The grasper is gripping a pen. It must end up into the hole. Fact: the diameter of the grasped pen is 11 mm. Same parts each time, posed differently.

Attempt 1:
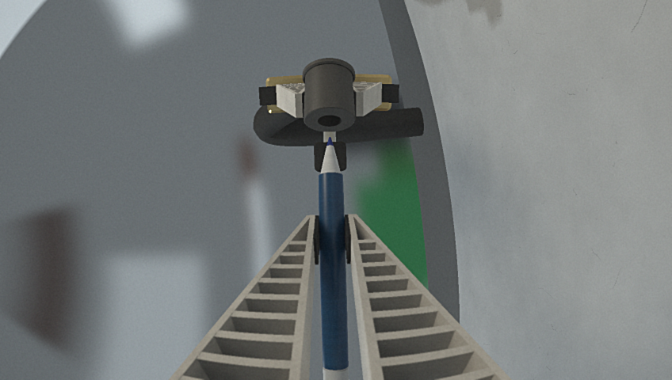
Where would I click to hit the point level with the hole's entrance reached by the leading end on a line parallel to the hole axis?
[329, 121]

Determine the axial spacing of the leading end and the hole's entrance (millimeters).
8.8 mm

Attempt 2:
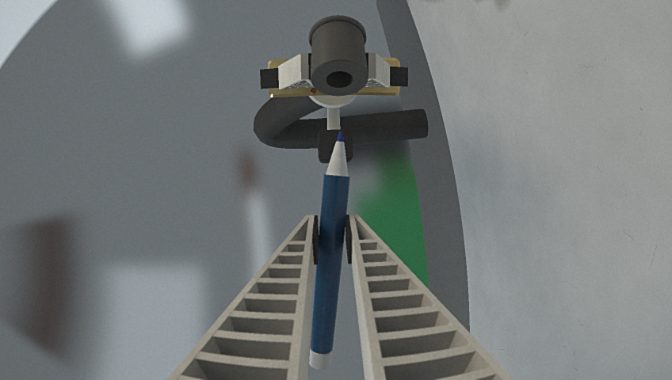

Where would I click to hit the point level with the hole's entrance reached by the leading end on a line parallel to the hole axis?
[339, 92]

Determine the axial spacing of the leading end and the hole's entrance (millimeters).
20.1 mm

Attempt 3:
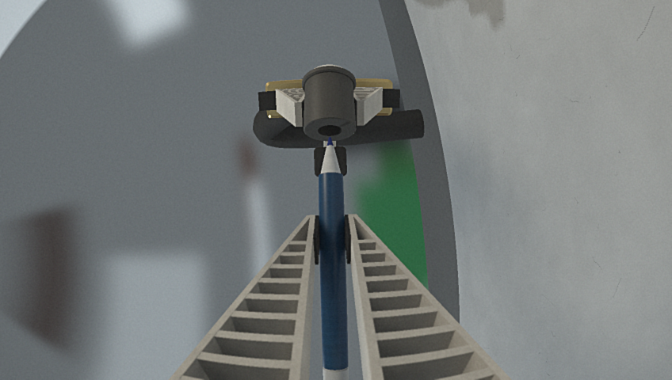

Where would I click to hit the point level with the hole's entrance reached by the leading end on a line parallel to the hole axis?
[329, 130]

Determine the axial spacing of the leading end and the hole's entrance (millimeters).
3.5 mm

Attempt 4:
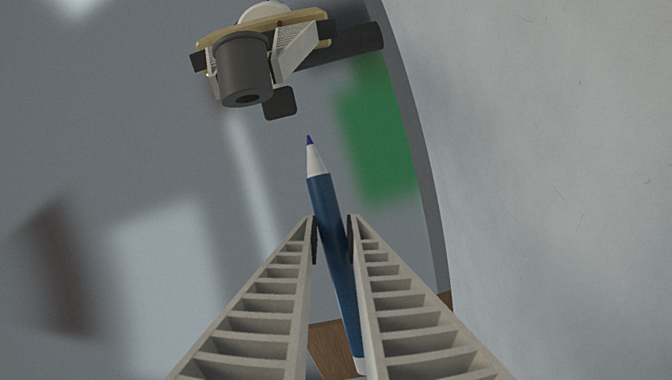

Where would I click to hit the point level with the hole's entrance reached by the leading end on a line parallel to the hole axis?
[298, 87]

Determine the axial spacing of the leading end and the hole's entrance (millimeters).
22.6 mm
